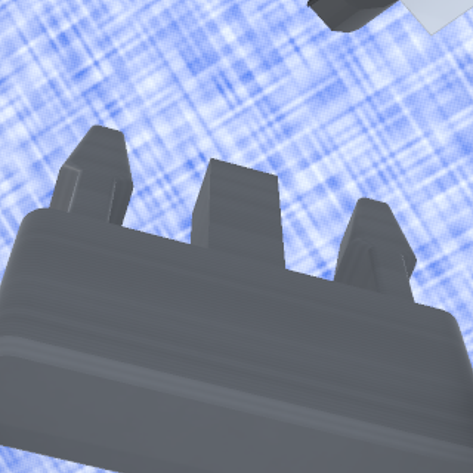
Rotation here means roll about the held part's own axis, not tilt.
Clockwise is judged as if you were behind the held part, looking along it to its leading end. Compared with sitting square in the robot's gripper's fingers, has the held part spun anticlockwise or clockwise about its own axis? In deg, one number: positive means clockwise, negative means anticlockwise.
+17
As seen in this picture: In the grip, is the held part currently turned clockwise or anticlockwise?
Clockwise
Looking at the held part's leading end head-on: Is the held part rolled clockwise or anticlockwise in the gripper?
Anticlockwise
